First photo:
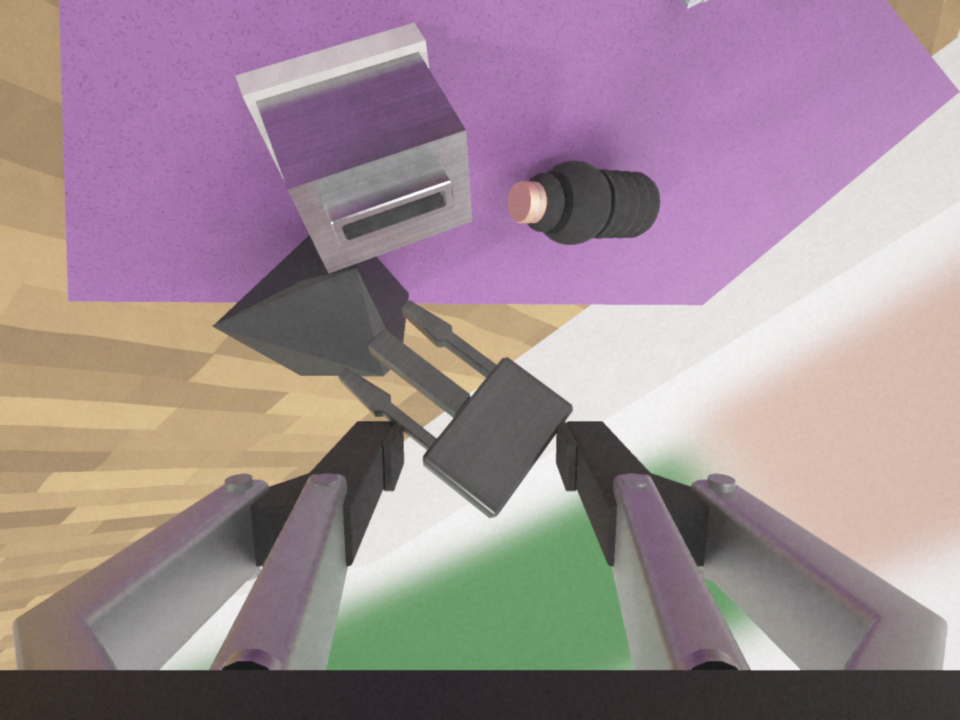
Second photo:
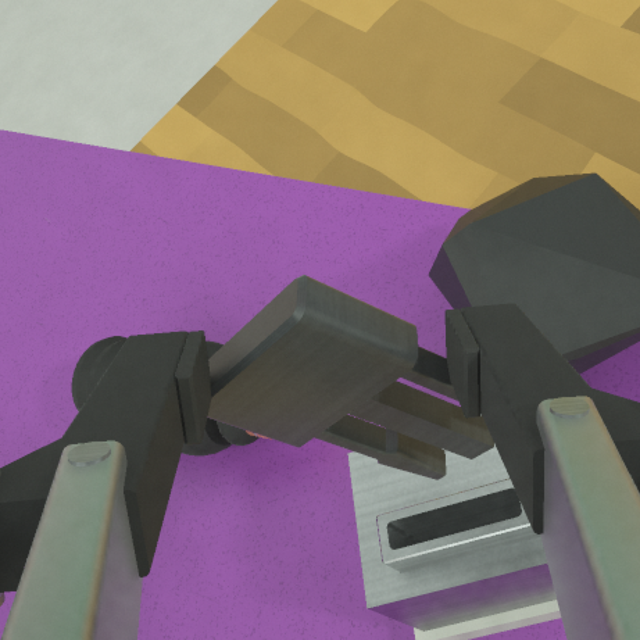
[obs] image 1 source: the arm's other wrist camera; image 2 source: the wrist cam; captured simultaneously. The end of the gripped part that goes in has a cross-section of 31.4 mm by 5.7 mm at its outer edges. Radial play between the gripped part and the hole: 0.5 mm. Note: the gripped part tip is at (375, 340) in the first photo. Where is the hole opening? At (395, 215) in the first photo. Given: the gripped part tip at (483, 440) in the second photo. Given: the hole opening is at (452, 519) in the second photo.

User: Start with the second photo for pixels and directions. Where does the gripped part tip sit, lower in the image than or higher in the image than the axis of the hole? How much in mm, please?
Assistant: Higher, 3.9 mm
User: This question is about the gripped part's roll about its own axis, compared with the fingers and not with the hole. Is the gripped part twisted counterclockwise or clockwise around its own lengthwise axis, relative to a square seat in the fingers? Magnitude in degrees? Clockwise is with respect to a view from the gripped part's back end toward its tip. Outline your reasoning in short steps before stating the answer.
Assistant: Across its tip, its midline runs from (482, 427) to (484, 454)
Square in the fingers, that would run from (480, 428) to (486, 453)
So it's rolled about 10° clockwise
=> Clockwise, 10 degrees
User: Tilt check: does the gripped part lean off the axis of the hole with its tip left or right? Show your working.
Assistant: Tip at (483, 440)
50 mm back along its center line: (253, 350)
If it were straight, that would be at (382, 325)
The difference has a component of 153.0 px left
At about 6.08 px/mm, that's 153.0 / 6.08 = 25.2 mm
Its back end leans asin(25.2 / 50) = 30° that way, so its tip points right
=> Right
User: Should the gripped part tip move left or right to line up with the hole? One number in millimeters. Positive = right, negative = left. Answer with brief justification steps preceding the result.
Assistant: Tip at (483, 440), hole at (452, 519)
Gap along the axis ≈ 37.1 mm
Pushed straight in, it lands at (530, 493)
Its miss has a component of 79.6 px right
Scale that way ≈ 4.27 px/mm
Offset = 79.6 / 4.27 = 18.6 mm
=> -18.6
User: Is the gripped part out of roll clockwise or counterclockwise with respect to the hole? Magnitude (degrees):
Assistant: Clockwise, 3 degrees
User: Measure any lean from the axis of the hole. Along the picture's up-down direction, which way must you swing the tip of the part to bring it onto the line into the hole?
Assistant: Upward
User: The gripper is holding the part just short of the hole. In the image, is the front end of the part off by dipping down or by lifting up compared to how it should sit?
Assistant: down
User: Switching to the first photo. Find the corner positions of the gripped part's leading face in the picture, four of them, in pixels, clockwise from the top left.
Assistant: (409, 299), (410, 308), (340, 382), (337, 375)
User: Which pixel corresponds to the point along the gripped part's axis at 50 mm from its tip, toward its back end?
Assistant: (527, 456)
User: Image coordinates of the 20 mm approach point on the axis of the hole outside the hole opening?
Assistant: (419, 265)
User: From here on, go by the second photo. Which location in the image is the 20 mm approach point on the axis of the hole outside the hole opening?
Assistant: (422, 495)
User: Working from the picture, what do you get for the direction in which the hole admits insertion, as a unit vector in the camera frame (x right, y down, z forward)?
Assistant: [0.37, 0.46, 0.81]
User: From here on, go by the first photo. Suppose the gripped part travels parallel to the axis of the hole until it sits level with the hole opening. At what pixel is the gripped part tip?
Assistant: (335, 239)
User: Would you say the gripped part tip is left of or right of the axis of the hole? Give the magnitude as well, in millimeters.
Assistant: Left, 19.1 mm
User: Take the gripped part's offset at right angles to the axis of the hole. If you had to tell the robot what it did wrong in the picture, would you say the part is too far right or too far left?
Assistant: I'd say it's too far left.
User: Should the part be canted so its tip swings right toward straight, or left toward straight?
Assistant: Right
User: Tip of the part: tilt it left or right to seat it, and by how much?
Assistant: Right by 28°
